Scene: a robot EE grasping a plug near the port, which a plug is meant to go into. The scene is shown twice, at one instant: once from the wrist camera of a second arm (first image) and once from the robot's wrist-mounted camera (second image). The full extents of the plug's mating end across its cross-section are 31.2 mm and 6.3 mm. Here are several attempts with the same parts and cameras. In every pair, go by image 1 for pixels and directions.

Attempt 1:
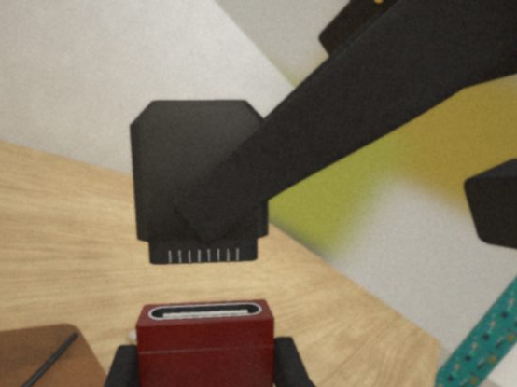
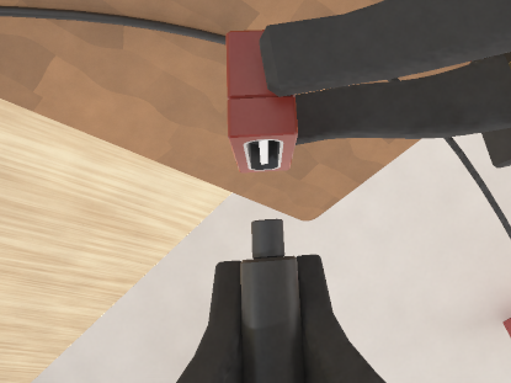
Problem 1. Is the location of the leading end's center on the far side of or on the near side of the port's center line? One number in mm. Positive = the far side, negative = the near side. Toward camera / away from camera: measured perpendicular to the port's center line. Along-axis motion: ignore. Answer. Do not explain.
0.0
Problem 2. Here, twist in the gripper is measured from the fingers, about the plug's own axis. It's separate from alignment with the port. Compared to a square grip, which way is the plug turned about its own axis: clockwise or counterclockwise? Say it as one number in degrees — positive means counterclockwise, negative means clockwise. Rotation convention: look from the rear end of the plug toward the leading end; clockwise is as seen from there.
0
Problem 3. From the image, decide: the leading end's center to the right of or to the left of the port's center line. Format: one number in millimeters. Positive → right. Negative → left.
0.0
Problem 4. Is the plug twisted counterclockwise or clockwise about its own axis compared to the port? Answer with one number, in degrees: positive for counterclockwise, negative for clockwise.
0
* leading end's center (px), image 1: [204, 260]
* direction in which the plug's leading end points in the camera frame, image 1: [0.02, 0.98, 0.18]

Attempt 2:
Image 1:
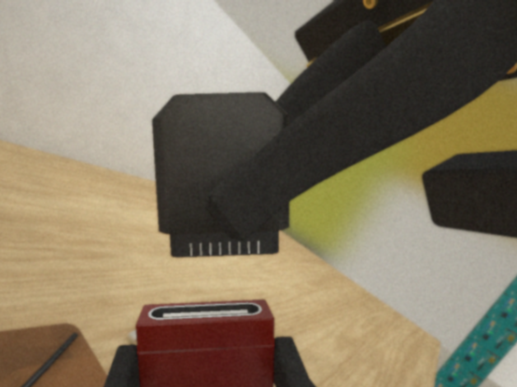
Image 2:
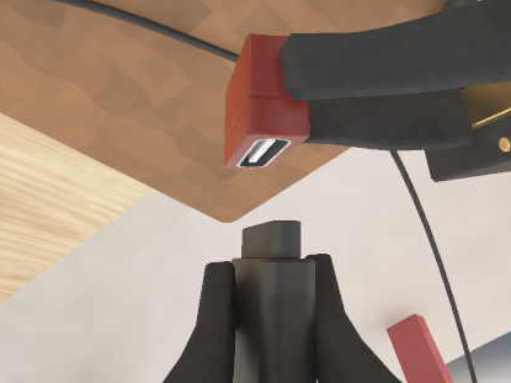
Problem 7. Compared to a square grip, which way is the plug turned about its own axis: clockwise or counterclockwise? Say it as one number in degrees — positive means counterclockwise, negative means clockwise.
-15
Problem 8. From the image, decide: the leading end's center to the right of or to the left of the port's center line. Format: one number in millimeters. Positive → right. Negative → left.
6.0
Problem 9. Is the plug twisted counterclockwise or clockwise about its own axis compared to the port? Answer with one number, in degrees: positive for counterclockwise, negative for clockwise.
-3
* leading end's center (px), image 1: [224, 253]
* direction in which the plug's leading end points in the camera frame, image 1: [0.03, 0.99, 0.15]

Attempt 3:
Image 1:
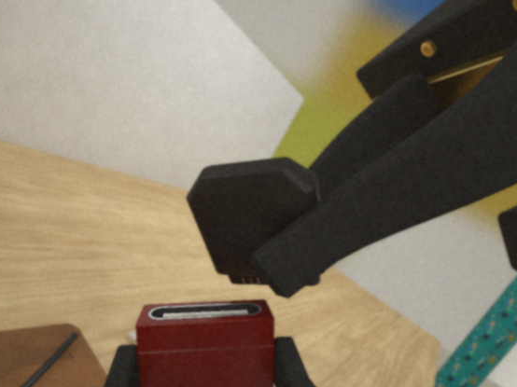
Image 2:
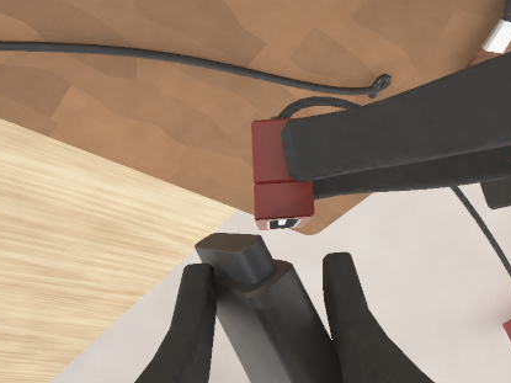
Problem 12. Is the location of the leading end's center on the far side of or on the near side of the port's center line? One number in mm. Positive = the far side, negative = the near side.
16.2
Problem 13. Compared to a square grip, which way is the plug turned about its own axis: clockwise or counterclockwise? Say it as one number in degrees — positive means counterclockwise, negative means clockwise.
-27
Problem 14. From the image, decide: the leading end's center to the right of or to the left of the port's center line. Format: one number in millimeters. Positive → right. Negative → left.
21.5
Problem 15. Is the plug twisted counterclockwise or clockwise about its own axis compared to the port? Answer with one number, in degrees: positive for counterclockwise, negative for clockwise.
-23
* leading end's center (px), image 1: [273, 278]
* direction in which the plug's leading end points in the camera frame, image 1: [0.27, 0.77, 0.59]
